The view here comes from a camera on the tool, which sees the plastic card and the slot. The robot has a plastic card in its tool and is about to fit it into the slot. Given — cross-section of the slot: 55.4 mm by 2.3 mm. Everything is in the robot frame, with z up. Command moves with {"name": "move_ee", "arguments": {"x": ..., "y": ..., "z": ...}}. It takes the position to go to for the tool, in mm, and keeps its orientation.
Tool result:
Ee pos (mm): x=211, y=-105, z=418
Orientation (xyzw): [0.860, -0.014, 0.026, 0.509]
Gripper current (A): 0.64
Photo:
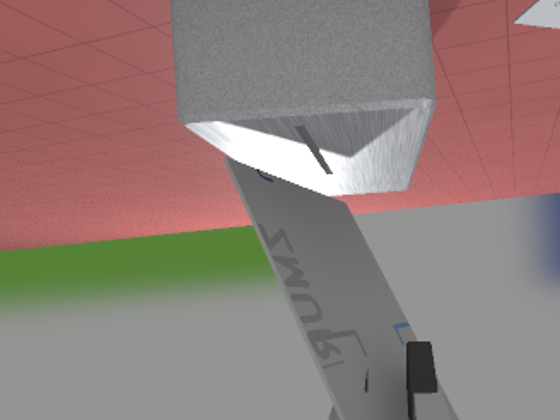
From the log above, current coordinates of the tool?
x=211, y=-105, z=418
